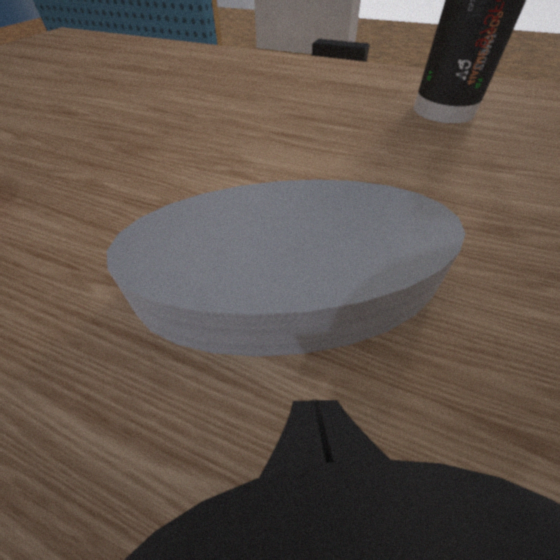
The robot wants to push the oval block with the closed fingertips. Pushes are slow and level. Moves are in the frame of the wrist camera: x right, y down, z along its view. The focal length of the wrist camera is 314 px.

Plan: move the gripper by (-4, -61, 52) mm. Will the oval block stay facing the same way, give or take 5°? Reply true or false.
true
